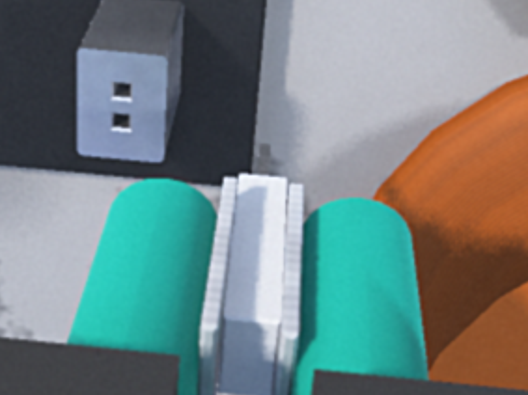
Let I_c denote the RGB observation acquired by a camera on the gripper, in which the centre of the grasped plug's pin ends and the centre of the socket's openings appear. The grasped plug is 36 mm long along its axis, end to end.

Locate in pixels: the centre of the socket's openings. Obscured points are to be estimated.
(121, 106)
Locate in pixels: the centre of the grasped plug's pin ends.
(263, 163)
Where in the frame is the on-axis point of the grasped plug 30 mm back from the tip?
(251, 317)
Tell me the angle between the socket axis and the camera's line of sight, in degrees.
33 degrees
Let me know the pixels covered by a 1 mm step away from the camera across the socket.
6.0
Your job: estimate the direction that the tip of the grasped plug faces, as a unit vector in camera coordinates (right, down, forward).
[0.04, -0.42, 0.91]
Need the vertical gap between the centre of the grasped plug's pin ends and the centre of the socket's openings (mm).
2 mm
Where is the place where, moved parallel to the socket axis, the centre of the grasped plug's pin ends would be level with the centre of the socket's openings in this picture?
(264, 155)
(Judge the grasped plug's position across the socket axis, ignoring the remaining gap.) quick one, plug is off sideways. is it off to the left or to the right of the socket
to the right
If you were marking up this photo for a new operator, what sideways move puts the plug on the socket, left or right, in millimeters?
Left, 21 mm
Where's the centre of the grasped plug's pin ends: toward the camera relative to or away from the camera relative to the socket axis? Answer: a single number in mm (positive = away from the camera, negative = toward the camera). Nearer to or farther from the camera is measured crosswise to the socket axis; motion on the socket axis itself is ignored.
3
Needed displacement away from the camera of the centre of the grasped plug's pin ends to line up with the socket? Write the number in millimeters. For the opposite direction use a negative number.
-3
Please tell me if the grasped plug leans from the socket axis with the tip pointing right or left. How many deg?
0 degrees
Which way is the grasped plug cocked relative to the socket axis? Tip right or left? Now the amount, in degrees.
0 degrees
